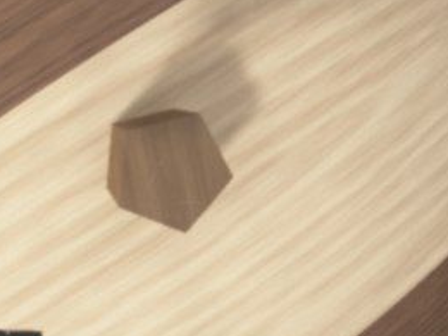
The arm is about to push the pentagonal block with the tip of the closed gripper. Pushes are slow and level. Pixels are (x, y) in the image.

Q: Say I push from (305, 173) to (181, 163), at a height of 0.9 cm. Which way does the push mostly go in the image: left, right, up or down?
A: left

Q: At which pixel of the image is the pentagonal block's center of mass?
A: (162, 165)

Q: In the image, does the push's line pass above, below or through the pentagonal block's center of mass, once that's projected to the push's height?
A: Through it

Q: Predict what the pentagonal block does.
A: It slides along with almost no turn.
